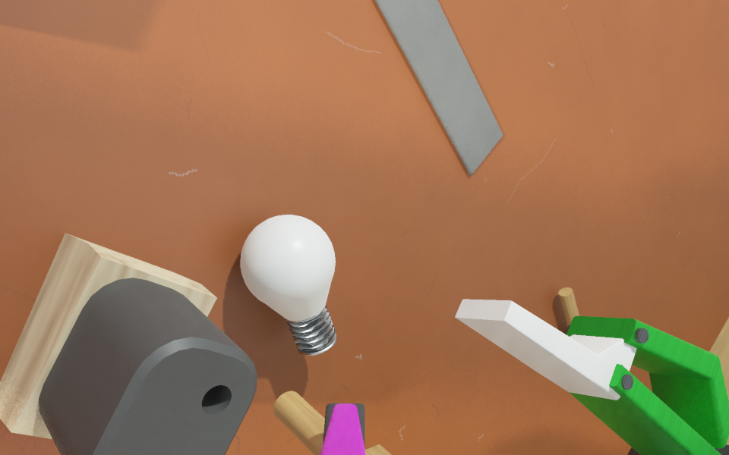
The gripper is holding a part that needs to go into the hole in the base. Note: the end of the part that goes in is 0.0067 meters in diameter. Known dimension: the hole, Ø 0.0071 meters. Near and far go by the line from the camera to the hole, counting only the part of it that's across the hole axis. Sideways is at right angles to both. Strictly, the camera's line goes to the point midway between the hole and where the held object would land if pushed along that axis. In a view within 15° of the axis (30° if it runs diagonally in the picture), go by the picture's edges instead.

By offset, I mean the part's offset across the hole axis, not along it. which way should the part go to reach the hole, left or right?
left
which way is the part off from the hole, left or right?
right
